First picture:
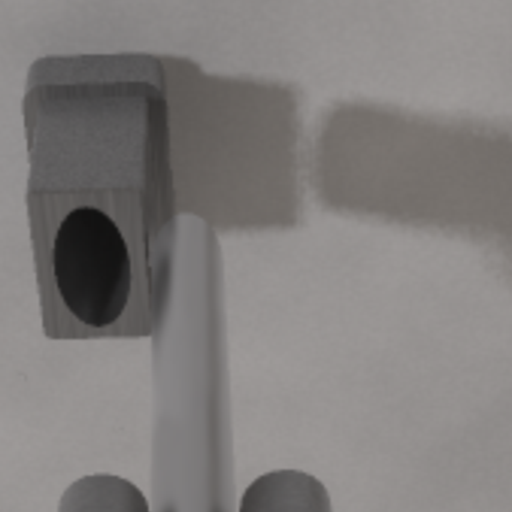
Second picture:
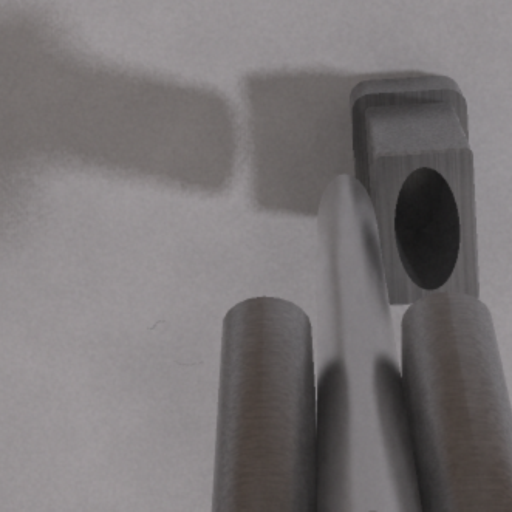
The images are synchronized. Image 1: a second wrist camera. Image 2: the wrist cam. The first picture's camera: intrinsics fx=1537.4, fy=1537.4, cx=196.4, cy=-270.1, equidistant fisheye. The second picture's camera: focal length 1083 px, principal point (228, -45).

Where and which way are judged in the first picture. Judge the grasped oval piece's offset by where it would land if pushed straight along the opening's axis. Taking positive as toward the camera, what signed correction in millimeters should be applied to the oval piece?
-1.0 mm
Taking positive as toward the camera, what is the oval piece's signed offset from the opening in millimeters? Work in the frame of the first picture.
+1.0 mm
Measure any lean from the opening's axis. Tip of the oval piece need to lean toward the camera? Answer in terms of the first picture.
No
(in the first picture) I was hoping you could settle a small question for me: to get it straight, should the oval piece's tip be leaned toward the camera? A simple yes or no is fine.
No
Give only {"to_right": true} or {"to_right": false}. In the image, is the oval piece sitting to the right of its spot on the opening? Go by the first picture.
{"to_right": true}
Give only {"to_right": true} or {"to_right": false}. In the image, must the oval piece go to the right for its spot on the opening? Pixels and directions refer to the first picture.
{"to_right": false}
